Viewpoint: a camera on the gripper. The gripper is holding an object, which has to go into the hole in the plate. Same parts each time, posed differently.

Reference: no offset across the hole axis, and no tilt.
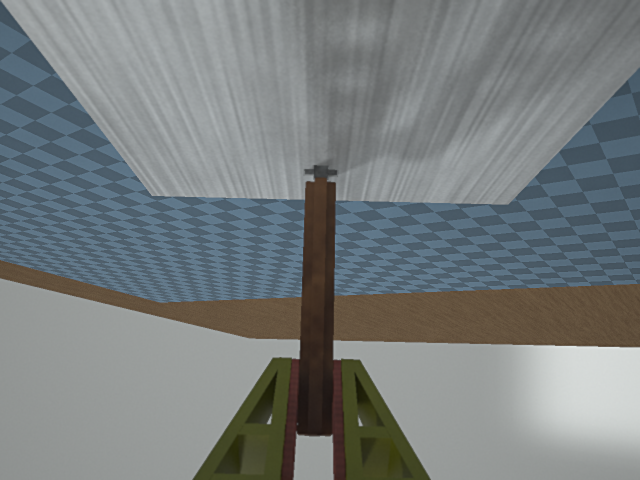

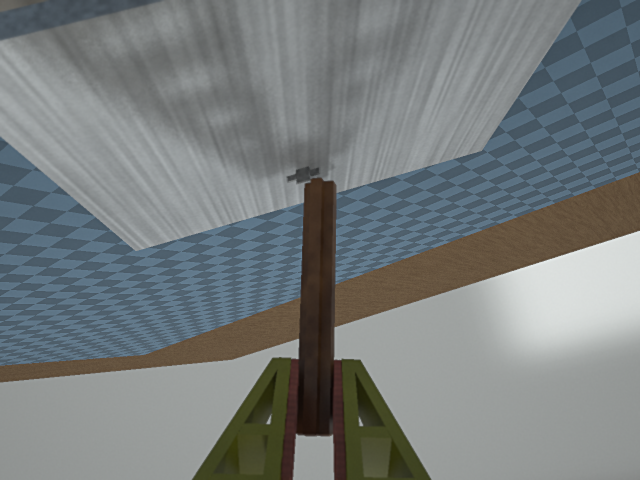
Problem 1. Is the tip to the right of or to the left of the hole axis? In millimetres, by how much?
3.4 mm right
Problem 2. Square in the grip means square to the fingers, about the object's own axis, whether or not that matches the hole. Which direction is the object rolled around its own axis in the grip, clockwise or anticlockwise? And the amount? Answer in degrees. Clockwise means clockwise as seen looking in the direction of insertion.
17 degrees anticlockwise
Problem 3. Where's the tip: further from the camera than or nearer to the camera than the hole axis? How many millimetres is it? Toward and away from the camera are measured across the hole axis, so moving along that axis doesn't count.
2.6 mm further
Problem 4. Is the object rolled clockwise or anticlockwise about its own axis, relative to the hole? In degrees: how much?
17 degrees anticlockwise
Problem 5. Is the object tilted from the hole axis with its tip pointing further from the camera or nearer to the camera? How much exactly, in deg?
3 degrees further
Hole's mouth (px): (303, 175)
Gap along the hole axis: 2.4 mm

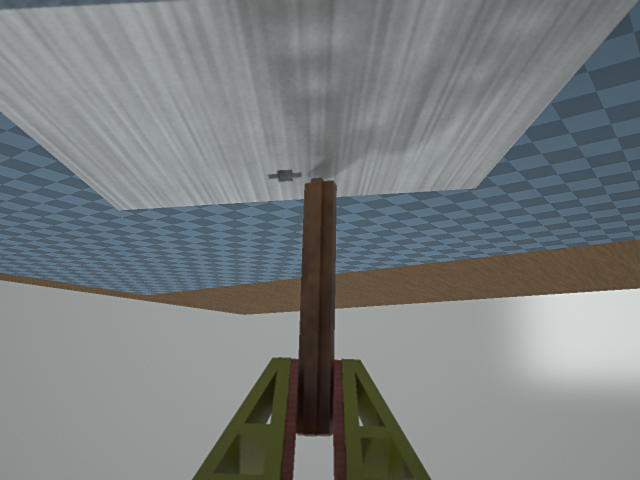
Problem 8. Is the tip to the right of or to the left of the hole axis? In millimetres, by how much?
8.8 mm right
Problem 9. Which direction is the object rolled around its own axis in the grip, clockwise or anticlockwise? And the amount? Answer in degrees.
18 degrees anticlockwise
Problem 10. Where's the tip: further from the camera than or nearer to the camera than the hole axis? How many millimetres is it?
0.3 mm further
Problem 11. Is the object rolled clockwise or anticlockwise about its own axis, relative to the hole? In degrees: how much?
18 degrees anticlockwise
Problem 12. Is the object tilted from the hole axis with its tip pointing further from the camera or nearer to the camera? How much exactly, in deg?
3 degrees further
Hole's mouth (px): (285, 176)
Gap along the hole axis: 2.2 mm
